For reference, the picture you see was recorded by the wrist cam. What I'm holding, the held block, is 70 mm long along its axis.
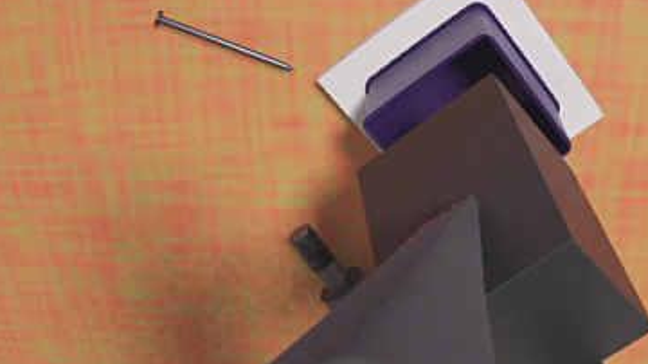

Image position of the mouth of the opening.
(468, 135)

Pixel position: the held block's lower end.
(468, 169)

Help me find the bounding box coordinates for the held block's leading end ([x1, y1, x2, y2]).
[356, 71, 571, 249]

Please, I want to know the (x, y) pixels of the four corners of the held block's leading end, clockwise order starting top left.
(356, 169), (491, 71), (571, 168), (450, 249)

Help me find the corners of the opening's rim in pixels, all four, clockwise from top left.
(364, 123), (486, 35), (569, 148), (453, 225)

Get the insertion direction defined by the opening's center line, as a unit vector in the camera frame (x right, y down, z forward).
[-0.11, -0.49, 0.86]

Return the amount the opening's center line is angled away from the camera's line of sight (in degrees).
24°

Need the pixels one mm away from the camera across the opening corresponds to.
2.6

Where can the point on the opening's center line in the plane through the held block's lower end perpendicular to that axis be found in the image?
(473, 168)

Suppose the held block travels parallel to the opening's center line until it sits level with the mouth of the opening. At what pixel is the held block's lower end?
(464, 135)

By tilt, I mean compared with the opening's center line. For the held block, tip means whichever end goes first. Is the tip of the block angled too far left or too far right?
Too far left

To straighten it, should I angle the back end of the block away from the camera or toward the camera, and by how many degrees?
Toward the camera, 15 degrees

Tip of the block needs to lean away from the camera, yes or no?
Yes
